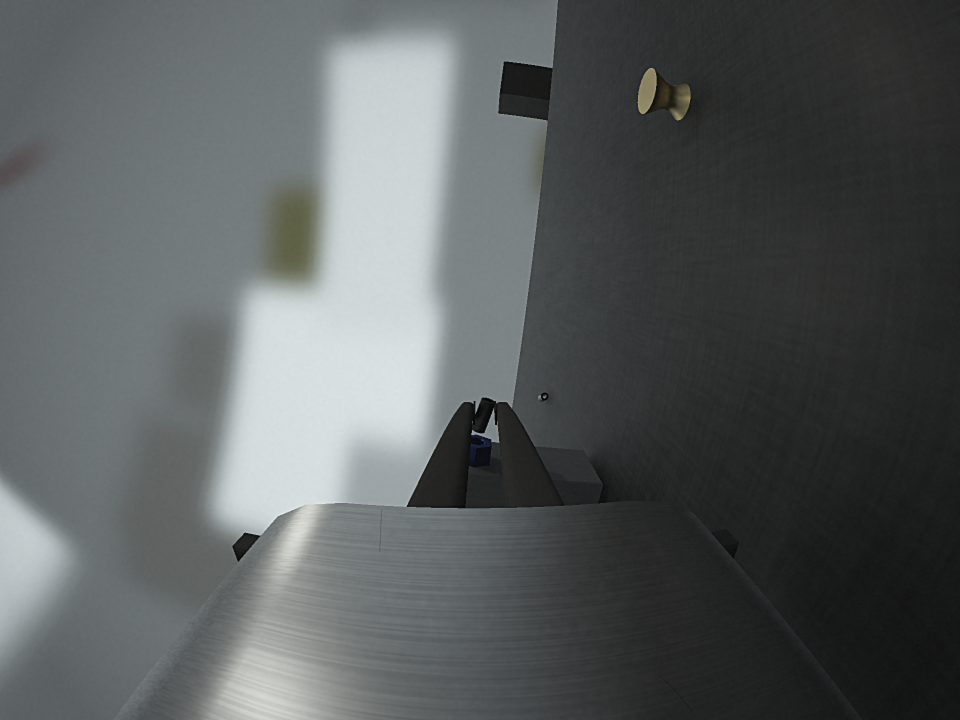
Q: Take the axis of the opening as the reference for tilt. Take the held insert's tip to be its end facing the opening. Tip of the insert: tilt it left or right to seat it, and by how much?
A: Right by 12°
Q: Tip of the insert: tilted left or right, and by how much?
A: Left by 12°
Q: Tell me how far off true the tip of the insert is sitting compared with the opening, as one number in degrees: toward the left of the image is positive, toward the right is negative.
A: 12°
